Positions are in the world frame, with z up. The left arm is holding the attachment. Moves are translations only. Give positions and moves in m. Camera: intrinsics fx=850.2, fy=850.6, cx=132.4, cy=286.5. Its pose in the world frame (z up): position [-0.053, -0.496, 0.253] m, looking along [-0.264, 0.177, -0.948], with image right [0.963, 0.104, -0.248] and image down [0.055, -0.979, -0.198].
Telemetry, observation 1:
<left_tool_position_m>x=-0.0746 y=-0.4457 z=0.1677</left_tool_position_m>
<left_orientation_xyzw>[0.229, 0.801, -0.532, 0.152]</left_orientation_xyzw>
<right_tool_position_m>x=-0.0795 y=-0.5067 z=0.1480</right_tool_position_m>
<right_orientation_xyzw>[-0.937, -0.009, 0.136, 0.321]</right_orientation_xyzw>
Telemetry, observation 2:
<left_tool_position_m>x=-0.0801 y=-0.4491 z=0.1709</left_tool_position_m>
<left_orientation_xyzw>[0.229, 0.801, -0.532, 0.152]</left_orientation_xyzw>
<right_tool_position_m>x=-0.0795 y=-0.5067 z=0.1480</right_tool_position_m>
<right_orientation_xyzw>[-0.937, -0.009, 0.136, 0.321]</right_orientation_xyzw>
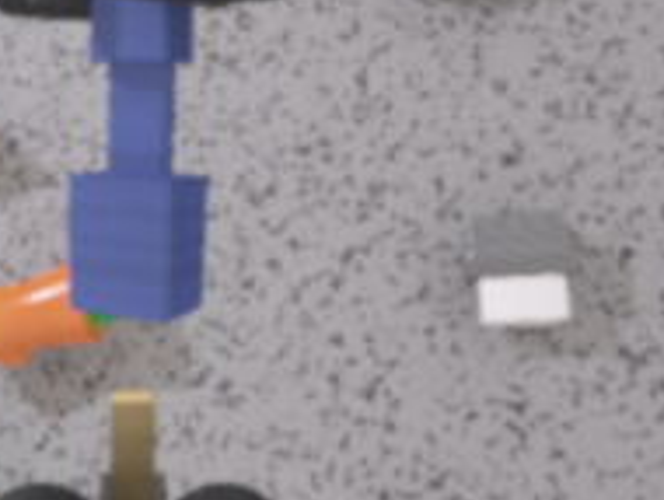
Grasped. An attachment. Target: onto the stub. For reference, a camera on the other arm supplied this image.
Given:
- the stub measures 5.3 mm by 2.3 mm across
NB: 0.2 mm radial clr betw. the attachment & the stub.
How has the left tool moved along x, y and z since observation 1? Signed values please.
x=-0.0055 y=-0.0034 z=0.0032
